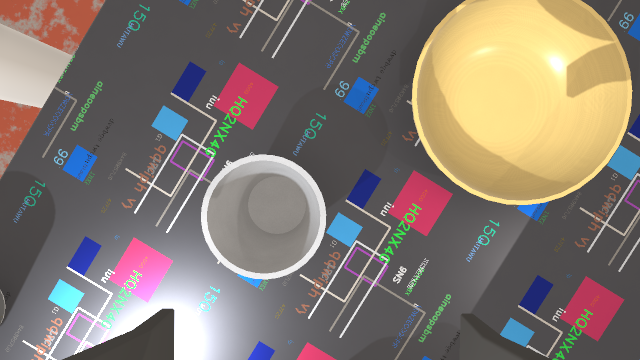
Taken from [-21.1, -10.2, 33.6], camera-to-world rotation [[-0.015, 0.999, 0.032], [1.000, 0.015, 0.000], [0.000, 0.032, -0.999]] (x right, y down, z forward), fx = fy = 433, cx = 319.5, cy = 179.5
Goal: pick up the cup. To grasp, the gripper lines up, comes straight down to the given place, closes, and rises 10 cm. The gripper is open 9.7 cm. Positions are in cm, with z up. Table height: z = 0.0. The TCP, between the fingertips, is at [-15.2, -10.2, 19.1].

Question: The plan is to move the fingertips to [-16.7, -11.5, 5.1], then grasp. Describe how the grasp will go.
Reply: A finger hits the cup on the way in.

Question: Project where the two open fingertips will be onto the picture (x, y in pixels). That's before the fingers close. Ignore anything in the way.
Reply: [225, 231] and [372, 233]

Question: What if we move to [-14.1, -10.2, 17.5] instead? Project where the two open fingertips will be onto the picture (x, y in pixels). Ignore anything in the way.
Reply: [188, 350] and [445, 355]

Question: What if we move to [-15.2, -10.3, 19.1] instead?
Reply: [172, 336] and [458, 341]

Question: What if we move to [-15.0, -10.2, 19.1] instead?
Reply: [174, 345] and [459, 350]

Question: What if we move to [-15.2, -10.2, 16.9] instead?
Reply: [193, 314] and [441, 318]

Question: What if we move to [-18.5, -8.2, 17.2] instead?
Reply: [244, 234] and [500, 239]

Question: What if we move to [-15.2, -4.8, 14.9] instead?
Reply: [330, 300] and [553, 304]

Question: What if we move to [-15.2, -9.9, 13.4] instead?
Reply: [221, 289] and [428, 292]
